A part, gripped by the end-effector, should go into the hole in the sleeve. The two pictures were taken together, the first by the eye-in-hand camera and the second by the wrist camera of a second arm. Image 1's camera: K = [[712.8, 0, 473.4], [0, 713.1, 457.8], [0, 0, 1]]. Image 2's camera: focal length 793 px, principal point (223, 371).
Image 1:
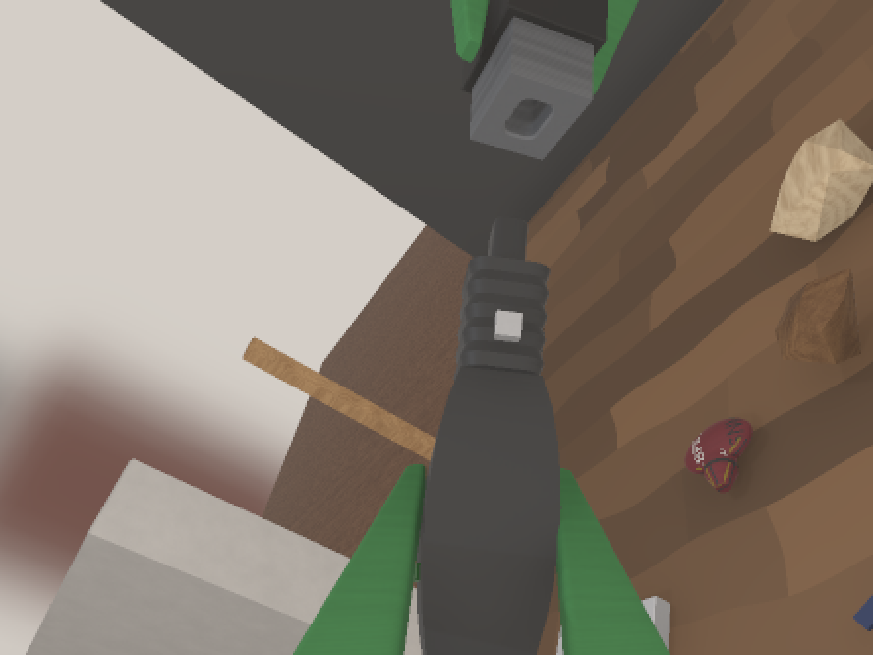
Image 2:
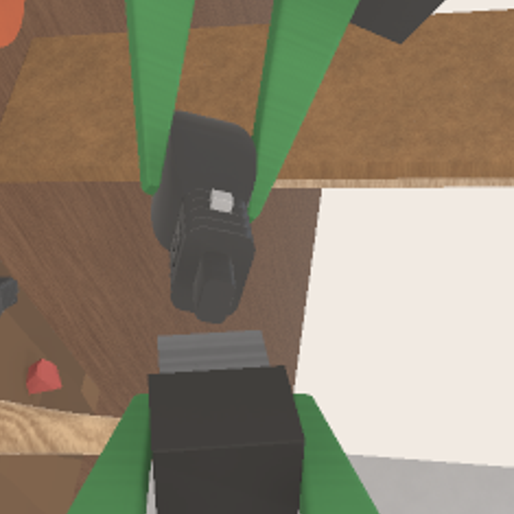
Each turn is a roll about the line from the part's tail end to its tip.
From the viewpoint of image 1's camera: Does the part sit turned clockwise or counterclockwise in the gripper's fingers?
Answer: clockwise
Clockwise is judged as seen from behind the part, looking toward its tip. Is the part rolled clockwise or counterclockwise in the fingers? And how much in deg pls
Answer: 8° clockwise
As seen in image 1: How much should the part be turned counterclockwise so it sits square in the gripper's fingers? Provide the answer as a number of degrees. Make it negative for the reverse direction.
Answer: 8
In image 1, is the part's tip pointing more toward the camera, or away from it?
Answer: away
